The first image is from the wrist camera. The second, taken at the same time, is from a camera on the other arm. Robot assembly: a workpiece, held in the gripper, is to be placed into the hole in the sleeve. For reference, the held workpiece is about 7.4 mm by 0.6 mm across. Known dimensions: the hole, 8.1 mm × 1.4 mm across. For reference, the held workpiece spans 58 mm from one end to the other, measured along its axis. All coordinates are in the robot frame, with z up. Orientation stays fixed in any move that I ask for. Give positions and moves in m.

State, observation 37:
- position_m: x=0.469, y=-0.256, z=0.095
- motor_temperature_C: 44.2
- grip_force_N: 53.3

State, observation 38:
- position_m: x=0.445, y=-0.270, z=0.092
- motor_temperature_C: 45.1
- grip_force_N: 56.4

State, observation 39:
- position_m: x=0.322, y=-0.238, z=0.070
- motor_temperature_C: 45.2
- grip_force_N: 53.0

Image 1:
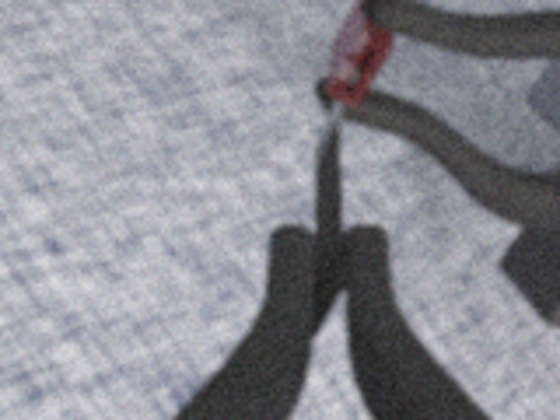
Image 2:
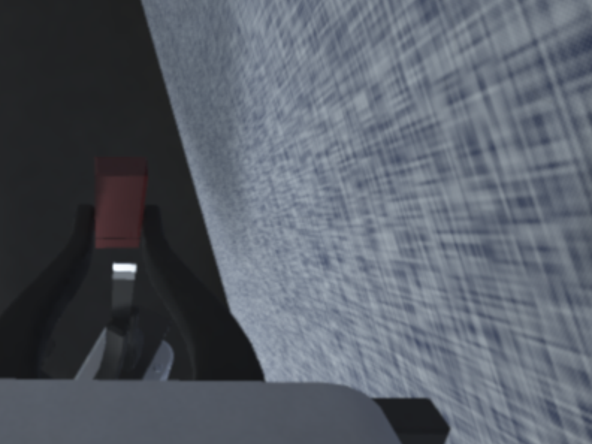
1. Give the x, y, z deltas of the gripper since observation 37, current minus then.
x=-0.147, y=0.018, z=-0.025
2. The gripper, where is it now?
x=0.322, y=-0.238, z=0.070
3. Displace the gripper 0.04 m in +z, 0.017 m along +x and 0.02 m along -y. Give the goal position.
x=0.339, y=-0.258, z=0.110
